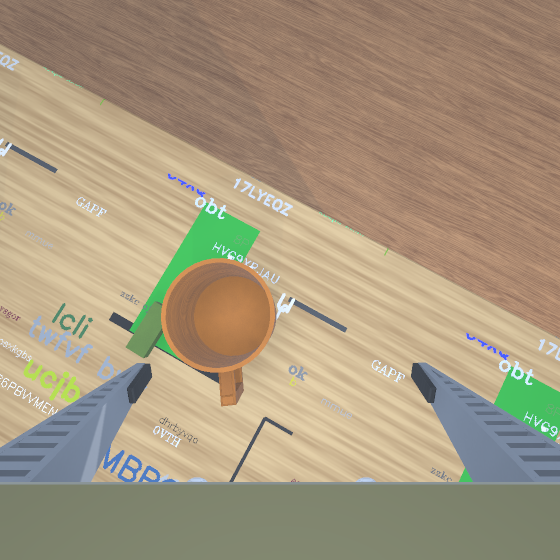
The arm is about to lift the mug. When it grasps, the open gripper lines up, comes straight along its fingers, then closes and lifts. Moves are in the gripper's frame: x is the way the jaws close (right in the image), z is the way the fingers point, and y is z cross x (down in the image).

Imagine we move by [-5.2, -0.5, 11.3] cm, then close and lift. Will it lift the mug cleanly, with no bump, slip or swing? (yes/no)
no
